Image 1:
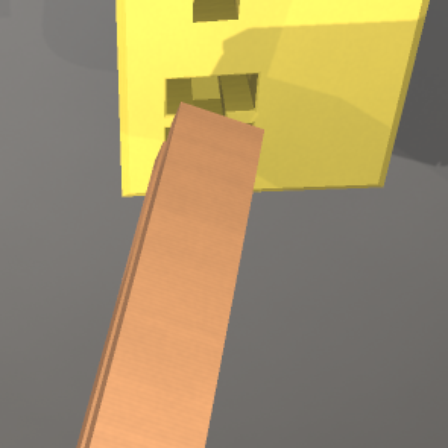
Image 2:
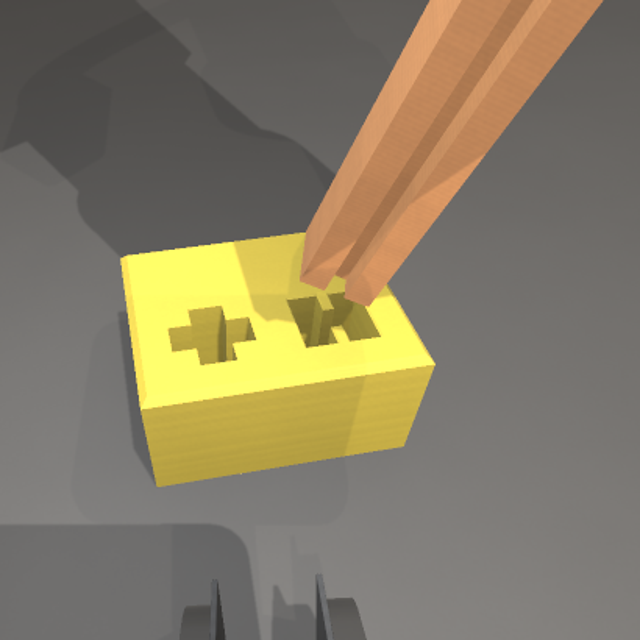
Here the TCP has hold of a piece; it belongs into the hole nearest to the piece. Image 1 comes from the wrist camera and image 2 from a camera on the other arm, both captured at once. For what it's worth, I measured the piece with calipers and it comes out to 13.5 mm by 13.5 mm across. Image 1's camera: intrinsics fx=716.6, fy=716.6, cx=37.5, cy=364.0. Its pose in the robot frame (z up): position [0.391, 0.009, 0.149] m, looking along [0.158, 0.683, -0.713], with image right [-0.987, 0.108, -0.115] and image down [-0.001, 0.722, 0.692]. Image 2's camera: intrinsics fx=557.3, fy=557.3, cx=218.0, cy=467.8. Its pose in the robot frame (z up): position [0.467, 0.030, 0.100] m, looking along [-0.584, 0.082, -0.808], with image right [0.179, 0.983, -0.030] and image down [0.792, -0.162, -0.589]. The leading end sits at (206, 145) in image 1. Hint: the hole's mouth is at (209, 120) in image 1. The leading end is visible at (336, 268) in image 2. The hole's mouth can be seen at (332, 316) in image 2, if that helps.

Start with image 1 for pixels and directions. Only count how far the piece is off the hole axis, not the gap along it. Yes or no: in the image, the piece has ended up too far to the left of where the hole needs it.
Yes
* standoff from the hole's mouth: 12.0 mm
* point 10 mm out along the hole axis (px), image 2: (340, 273)
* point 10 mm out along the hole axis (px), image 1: (212, 147)
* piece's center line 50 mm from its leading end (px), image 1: (142, 421)

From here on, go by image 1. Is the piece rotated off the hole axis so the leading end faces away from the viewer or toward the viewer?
toward

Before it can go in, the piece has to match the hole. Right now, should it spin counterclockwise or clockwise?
counterclockwise

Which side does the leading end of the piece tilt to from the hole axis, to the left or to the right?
right

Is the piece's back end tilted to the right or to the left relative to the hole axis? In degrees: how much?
left, 14 degrees

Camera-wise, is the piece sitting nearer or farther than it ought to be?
nearer
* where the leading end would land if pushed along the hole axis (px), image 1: (203, 113)
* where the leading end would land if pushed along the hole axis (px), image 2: (328, 321)

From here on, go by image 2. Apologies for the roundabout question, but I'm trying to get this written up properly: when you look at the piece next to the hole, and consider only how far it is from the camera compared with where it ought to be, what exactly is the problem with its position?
It's too close to the camera

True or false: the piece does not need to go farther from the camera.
False
